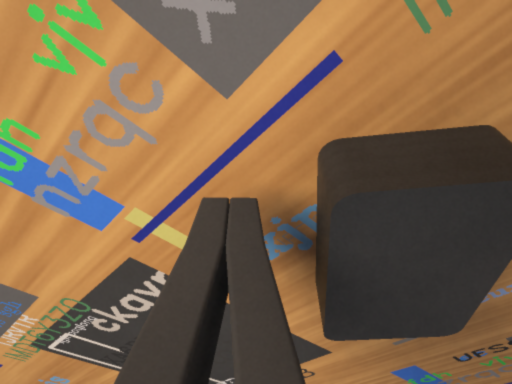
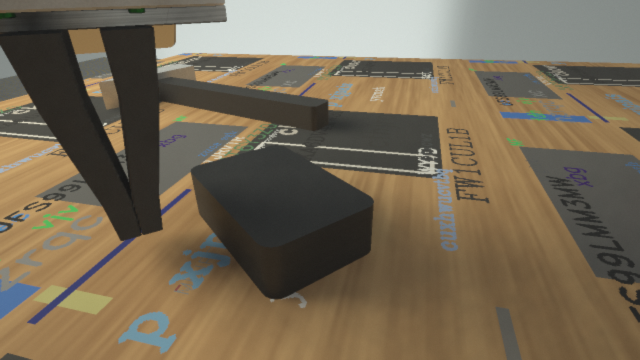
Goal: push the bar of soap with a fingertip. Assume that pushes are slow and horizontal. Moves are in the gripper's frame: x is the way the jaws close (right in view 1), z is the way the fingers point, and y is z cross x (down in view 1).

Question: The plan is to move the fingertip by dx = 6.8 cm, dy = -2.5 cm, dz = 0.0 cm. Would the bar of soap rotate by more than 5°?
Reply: Yes.

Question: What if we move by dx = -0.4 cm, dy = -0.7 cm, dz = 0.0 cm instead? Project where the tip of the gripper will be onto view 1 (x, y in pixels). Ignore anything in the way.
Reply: (218, 209)

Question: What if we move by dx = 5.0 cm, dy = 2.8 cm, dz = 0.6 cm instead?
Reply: (365, 263)

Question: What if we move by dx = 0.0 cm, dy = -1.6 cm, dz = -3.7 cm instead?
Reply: (214, 313)

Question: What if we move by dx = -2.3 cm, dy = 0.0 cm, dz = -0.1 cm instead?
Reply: (156, 225)
